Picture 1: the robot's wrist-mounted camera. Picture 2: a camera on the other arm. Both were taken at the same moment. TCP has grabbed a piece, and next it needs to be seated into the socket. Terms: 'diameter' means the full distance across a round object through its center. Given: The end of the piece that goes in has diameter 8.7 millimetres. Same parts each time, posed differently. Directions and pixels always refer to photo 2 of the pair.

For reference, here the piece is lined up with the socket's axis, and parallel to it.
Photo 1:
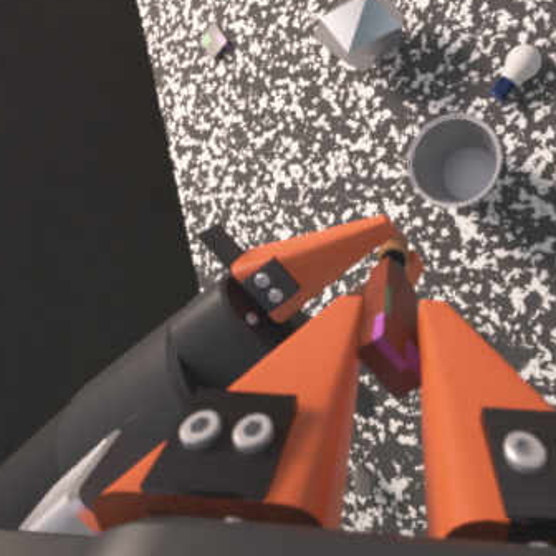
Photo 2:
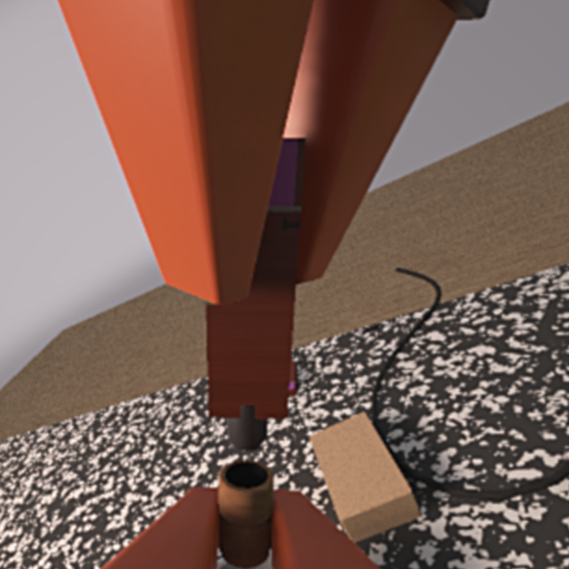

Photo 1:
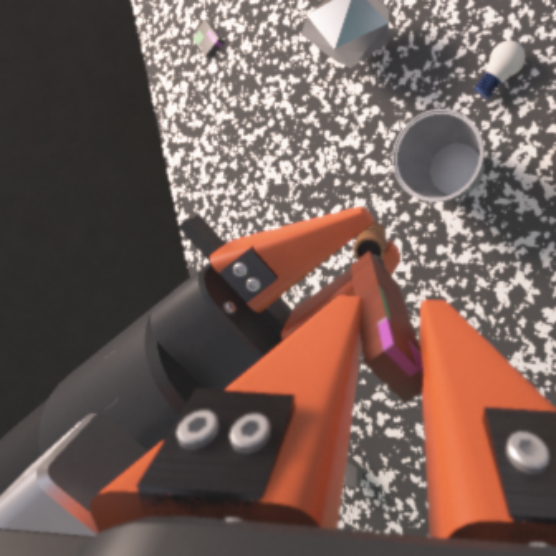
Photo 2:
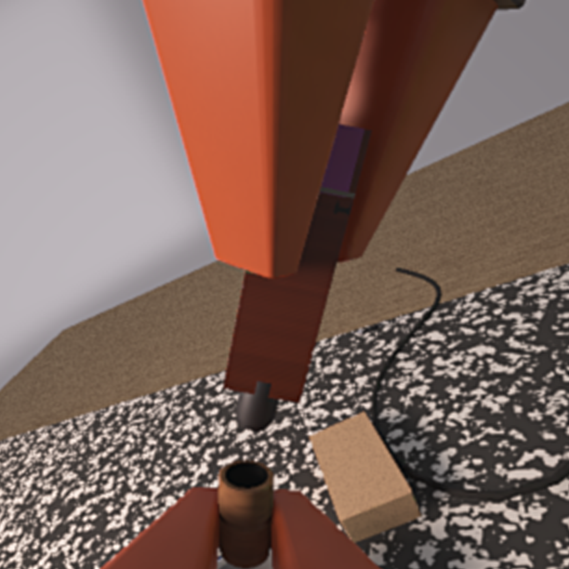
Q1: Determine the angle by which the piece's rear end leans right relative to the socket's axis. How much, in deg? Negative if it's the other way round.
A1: 10

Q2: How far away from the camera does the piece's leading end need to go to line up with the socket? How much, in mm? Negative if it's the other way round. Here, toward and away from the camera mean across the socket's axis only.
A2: -1.5

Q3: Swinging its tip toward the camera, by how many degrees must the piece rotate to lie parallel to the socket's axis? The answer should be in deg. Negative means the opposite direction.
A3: -5

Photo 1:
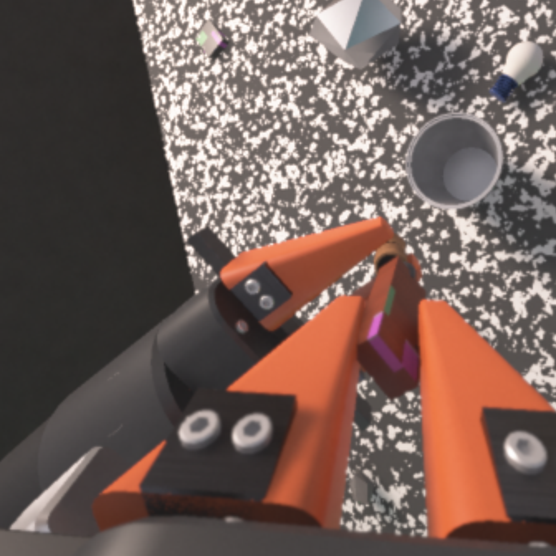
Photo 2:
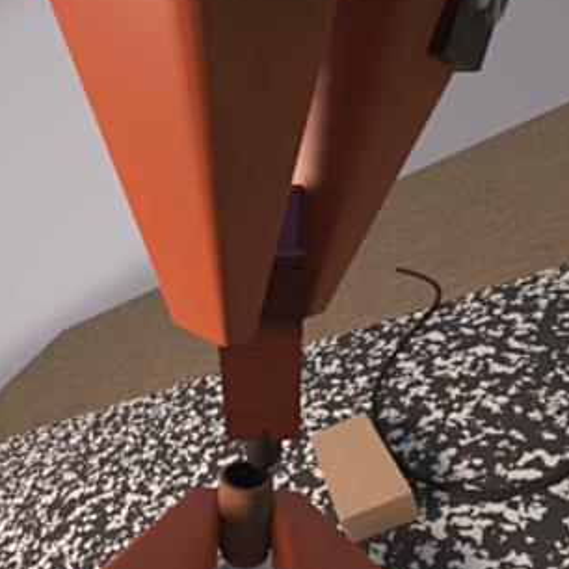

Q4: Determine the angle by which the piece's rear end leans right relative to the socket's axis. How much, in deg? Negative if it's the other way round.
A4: -3

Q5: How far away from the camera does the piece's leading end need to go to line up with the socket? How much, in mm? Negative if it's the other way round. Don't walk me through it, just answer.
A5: -4.0

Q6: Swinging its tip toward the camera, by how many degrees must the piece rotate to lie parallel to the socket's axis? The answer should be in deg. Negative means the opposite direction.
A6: 4

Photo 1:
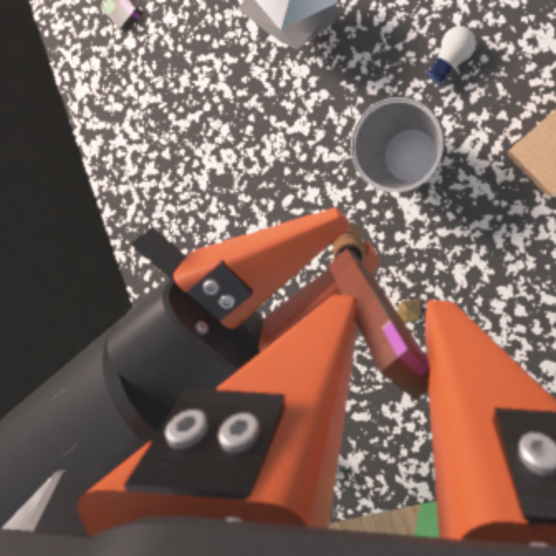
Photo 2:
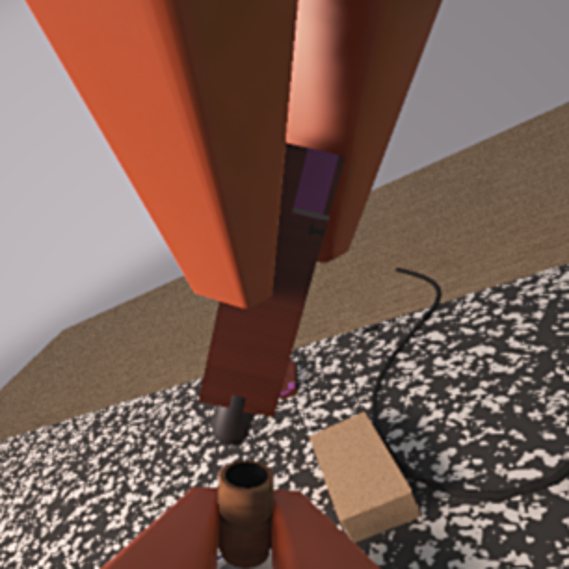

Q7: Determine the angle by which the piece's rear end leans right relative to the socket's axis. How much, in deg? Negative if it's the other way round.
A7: 12

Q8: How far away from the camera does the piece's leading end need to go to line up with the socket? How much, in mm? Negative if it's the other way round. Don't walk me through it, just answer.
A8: -0.8

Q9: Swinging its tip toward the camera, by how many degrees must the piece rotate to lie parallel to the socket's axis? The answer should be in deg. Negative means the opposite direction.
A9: -7
